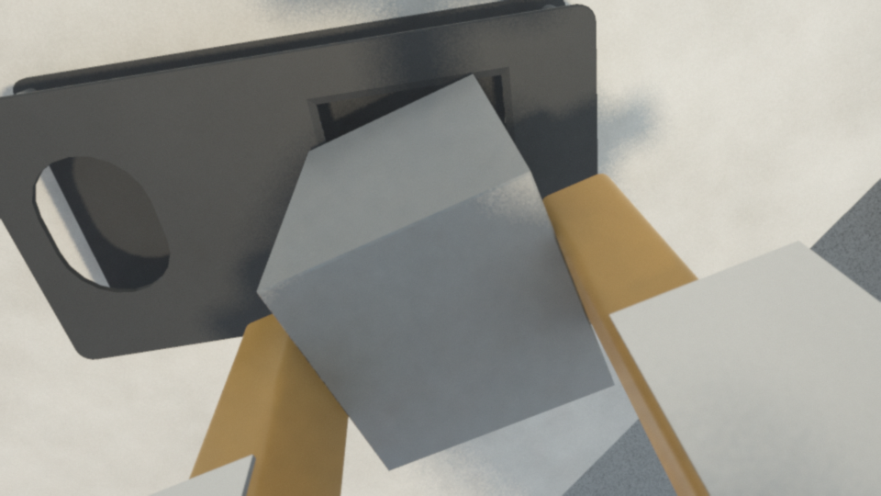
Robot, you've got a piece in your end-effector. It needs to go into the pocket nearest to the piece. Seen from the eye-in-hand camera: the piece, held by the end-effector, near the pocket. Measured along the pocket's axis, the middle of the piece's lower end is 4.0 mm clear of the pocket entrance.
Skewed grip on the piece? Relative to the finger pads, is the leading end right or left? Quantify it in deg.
0 deg
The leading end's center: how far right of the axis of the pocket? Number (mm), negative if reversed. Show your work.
Leading end at (427, 189), pocket at (423, 177)
Gap along the axis ≈ 4.0 mm
Pushed straight in, it lands at (426, 183)
Its miss has a component of 2.5 px right
Scale that way ≈ 3.49 px/mm
Offset = 2.5 / 3.49 = 0.7 mm
Answer: 0.7
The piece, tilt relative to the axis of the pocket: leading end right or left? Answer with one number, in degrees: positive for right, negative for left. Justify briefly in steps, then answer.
Leading end at (427, 189)
50 mm back along its center line: (441, 283)
If it were straight, that would be at (439, 283)
The difference has a component of 2.1 px right
At about 4.87 px/mm, that's 2.1 / 4.87 = 0.4 mm
Its rear end leans asin(0.4 / 50) = 0° that way
Answer: 0
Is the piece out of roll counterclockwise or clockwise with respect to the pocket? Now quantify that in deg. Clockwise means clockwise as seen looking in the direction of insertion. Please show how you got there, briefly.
Across its leading end, its midline runs from (351, 223) to (505, 154)
Matched to the pocket, that would run from (343, 202) to (511, 175)
So it's rolled about 16° counterclockwise
Answer: 16 deg counterclockwise
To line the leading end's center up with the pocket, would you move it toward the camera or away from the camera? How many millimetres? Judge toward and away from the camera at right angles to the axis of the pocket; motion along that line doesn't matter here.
2.0 mm toward
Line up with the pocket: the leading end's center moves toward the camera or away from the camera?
toward
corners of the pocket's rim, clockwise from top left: (315, 105), (502, 75), (516, 240), (355, 265)
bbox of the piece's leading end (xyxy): [309, 73, 534, 286]
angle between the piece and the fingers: 1 deg
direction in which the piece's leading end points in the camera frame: [-0.08, -0.48, 0.88]
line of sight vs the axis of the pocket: 22 deg
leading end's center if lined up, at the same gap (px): (424, 183)
